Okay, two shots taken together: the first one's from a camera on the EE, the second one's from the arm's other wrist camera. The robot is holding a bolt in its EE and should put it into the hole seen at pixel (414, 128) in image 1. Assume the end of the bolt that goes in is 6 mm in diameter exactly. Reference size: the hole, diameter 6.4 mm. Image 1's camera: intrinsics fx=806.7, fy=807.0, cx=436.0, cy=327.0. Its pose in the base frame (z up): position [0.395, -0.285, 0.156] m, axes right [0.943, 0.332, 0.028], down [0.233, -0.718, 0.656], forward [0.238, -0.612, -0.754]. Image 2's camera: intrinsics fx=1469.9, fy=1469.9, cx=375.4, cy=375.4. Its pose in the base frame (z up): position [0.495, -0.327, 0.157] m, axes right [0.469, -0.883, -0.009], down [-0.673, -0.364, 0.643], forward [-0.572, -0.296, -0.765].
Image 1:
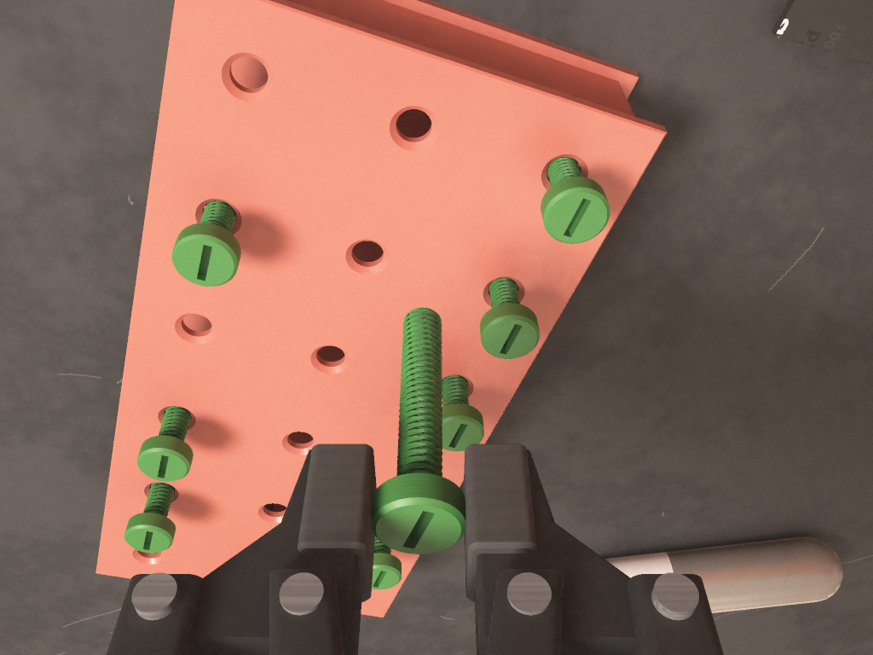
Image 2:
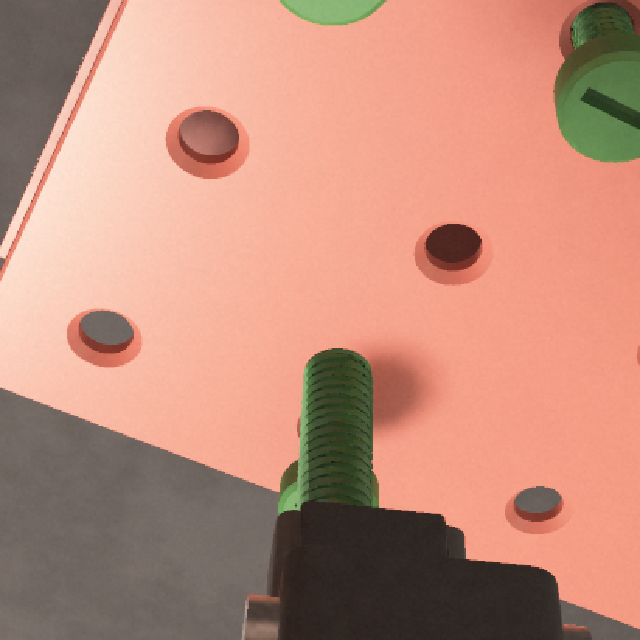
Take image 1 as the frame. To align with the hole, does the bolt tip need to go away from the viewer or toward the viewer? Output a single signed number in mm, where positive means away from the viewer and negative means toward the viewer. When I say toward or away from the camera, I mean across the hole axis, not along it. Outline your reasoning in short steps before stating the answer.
Image 1: tip at (422, 321), hole at (414, 128)
Image 2: tip at (338, 372), hole at (207, 143)
Let g be the gap along the axis, d the offset away from image 1's camera, and s the offset to the right in image 1
s ≈ 0.8 mm
In image 1 it looks 28.7 mm out along the axis: 0.46 g + 0.89 d - 0.01 s = 28.7
In image 2 it looks 16.7 mm out along the axis: 0.53 g - 0.07 d - 0.85 s = 16.7
Solving: g = 34.7 mm, d = 14.3 mm
Answer: -14.3

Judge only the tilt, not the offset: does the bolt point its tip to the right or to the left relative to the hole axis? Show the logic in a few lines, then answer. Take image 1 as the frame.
Tip at (422, 321)
30 mm back along its center line: (419, 477)
If it were straight, that would be at (426, 475)
The difference has a component of 6.8 px to the left
At about 7.93 px/mm, that's 6.8 / 7.93 = 0.9 mm
Its rear end leans asin(0.9 / 30) = 2° that way, so its tip points to the right
Answer: right

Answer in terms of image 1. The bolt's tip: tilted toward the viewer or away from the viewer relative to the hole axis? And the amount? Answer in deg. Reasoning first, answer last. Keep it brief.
Tip at (422, 321)
30 mm back along its center line: (419, 477)
If it were straight, that would be at (426, 475)
The difference has a component of 2.1 px away from the viewer
At about 5.02 px/mm, that's 2.1 / 5.02 = 0.4 mm
Its rear end leans asin(0.4 / 30) = 1° that way, so its tip points toward the viewer
Answer: toward, 1°
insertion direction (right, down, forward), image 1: [-0.03, -0.66, 0.75]
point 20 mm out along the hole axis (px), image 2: (186, 256)
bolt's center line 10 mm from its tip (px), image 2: (335, 455)
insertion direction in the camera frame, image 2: [0.01, -0.64, 0.77]
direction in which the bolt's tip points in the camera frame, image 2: [0.00, -0.67, 0.75]
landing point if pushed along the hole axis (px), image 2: (348, 155)
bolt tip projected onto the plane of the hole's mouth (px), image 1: (419, 199)

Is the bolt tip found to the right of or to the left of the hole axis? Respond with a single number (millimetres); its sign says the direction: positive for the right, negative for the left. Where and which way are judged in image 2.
14.4

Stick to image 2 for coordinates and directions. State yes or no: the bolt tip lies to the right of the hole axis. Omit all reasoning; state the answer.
yes
